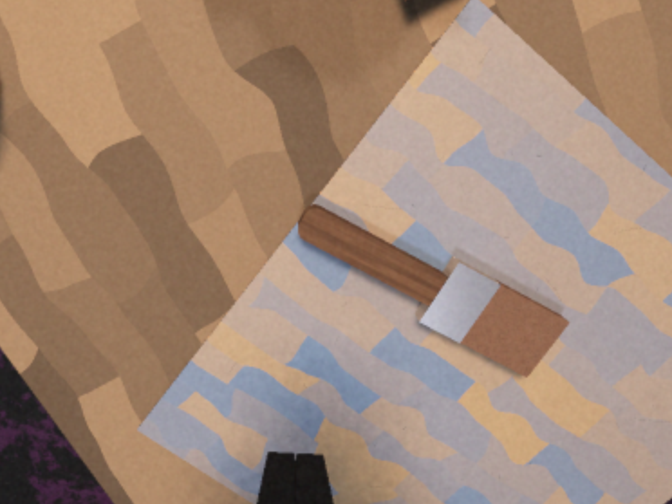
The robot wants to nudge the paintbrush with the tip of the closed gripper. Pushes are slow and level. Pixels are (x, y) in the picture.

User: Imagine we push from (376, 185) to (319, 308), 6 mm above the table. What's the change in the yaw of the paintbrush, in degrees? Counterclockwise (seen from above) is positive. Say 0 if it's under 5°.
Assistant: 33
